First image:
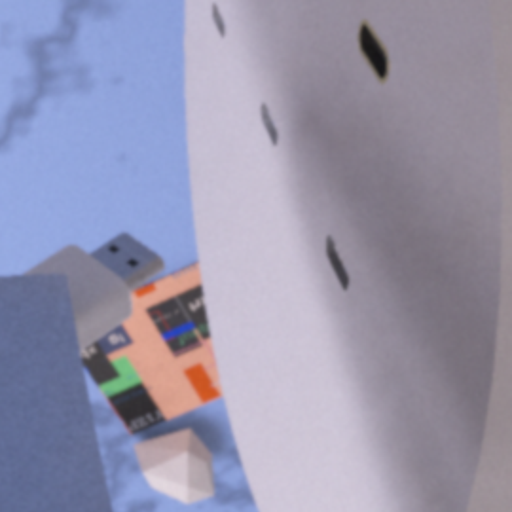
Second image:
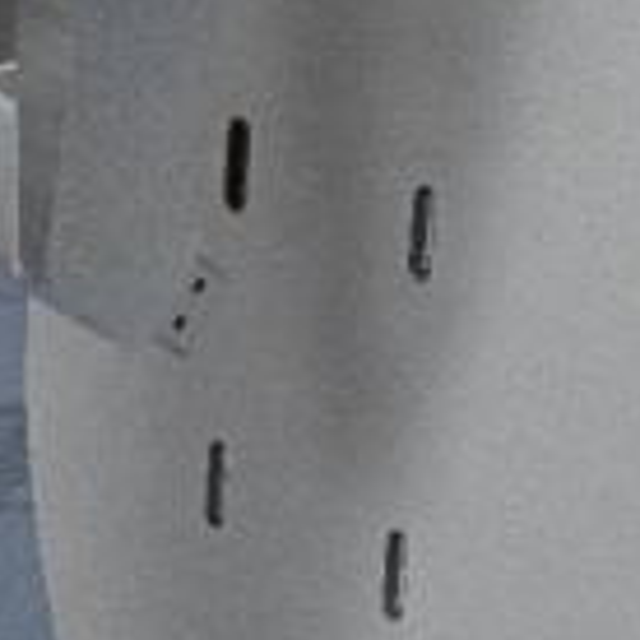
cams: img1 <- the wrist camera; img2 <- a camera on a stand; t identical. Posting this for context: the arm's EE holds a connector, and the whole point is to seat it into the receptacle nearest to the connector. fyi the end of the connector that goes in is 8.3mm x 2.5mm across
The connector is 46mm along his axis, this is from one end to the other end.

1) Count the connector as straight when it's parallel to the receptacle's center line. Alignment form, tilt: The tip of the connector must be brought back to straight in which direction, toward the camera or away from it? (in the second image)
The tip must be brought back 19° toward the camera.
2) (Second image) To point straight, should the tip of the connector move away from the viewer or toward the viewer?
toward
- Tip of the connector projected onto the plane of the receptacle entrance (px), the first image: (324, 234)
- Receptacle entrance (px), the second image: (422, 234)
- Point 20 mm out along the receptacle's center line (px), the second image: (239, 254)
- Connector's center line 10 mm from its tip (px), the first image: (83, 290)
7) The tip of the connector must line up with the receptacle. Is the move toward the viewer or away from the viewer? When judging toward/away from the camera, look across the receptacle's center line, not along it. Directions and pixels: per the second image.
Toward
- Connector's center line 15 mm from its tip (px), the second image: (97, 248)
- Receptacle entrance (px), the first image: (336, 262)
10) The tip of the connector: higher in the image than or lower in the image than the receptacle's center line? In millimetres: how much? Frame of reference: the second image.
4.9 mm lower
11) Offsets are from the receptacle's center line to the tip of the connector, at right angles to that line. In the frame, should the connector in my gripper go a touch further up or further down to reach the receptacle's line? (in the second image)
up
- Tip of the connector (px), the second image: (202, 314)
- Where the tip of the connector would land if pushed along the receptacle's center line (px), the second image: (414, 289)
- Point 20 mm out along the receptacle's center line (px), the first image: (176, 276)
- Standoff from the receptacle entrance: 23.1 mm
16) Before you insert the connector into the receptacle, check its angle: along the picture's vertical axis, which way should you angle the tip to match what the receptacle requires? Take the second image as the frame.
Up
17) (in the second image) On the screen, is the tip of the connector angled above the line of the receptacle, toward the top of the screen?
No
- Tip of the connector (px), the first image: (144, 249)
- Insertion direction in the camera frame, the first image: [1.00, -0.09, 0.03]
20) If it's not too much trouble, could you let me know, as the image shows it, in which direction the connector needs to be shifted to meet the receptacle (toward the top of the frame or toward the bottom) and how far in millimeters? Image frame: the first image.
Toward the bottom of the frame, 3.7 mm
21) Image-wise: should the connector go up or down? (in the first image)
Down
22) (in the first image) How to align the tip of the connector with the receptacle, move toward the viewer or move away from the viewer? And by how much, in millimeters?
3.8 mm toward
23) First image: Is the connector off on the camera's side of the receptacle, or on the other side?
the other side
